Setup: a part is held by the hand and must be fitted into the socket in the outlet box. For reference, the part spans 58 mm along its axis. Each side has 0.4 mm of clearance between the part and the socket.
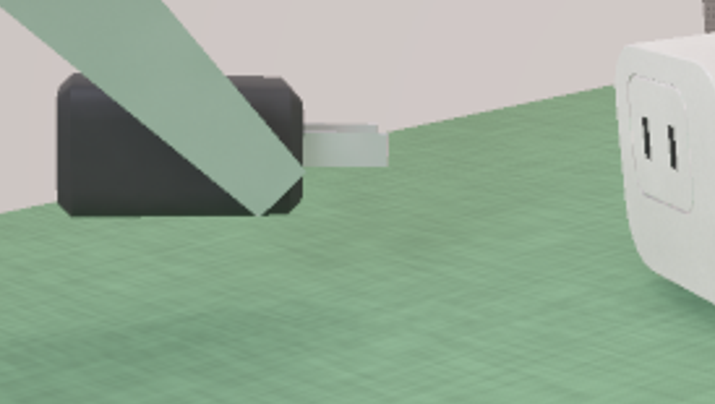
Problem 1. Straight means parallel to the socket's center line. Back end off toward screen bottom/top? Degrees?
Toward screen top, 9°
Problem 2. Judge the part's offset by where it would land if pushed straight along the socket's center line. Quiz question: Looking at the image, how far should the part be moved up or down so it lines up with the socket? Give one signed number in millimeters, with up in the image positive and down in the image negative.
-7.6 mm
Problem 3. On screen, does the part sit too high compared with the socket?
Yes
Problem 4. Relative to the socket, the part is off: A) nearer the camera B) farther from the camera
B
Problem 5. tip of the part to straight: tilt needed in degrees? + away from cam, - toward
+4°
